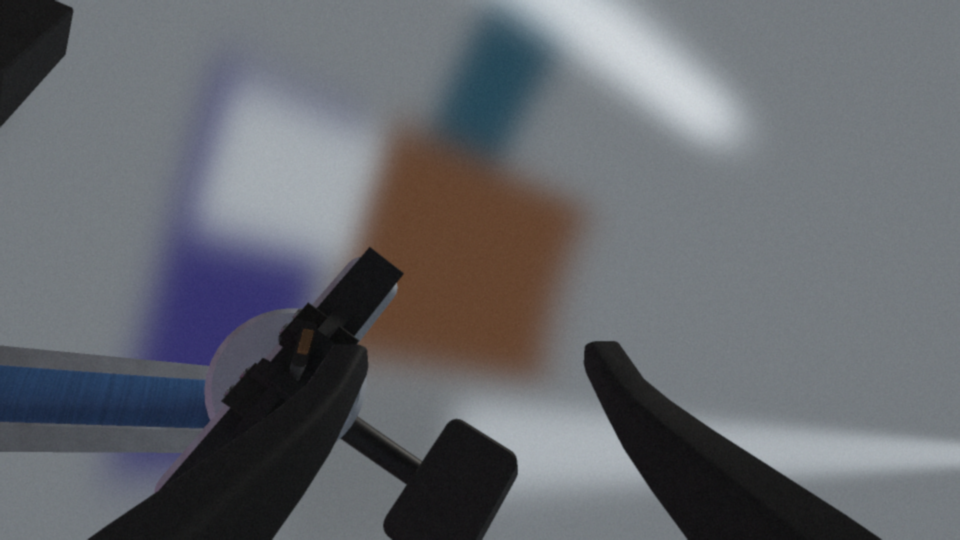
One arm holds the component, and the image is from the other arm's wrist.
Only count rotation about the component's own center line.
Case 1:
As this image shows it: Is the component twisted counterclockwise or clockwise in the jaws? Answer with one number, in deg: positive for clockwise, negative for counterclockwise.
-24
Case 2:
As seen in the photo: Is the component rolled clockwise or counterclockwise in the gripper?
counterclockwise
